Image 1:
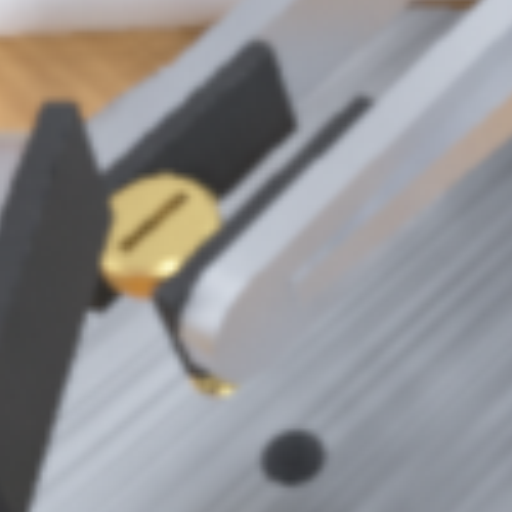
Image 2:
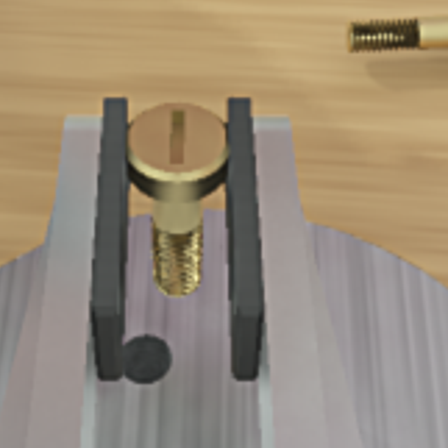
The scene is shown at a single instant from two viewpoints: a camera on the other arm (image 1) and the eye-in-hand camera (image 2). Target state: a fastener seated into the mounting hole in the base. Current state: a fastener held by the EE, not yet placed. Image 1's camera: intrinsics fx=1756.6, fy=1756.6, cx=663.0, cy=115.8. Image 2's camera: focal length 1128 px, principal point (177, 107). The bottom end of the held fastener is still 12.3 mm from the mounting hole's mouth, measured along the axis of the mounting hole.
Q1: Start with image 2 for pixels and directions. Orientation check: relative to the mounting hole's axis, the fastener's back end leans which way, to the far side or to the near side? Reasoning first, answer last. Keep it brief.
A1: If it were straight, the fastener would be seen about 30° from end-on
It's seen about 36° from end-on
Its back end leans 36 - 30 = 6° to the far side, so its leading end points to the near side
Answer: far side
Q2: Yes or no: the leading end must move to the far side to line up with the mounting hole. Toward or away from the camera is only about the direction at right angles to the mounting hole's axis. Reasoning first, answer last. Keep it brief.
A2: Image 2: leading end at (177, 278), mounting hole at (145, 359)
Image 1: leading end at (220, 372), mounting hole at (293, 457)
Let g be the gap along the axis, d the offset away from image 2's camera, and s the offset to the right in image 2
s ≈ 4.6 mm
In image 2 it looks 7.2 mm out along the axis: 0.45 g + 0.89 d - 0.04 s = 7.2
In image 1 it looks 8.1 mm out along the axis: 0.54 g - 0.62 d + 0.57 s = 8.1
Solving: g = 12.4 mm, d = 2.0 mm
Answer: no
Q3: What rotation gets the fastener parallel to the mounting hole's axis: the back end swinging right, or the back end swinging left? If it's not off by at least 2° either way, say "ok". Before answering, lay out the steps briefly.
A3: Leading end at (177, 278)
20 mm back along its center line: (177, 143)
If it were straight, that would be at (162, 160)
The difference has a component of 17.8 px right
At about 11.45 px/mm, that's 17.8 / 11.45 = 1.6 mm
Its back end leans asin(1.6 / 20) = 5° that way, so its leading end points left
Answer: left
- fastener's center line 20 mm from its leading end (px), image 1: (156, 228)
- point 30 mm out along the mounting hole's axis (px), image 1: (257, 244)
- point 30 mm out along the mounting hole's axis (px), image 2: (115, 203)
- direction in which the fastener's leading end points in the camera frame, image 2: [0.00, 0.70, 0.71]
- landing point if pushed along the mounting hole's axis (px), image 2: (184, 335)
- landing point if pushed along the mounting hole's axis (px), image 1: (236, 452)
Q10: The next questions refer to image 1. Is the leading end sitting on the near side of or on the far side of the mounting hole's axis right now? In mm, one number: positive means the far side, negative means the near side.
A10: 1.8
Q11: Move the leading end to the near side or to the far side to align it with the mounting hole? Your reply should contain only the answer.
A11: near side
